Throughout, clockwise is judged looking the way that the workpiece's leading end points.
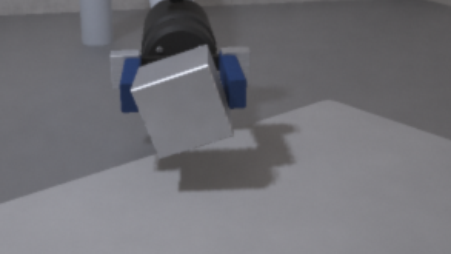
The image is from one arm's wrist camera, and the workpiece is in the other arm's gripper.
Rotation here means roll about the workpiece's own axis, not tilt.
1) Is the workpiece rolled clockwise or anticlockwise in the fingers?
clockwise
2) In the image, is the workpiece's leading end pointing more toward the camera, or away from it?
toward
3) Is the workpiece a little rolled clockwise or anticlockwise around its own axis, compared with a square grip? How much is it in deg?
clockwise, 19°
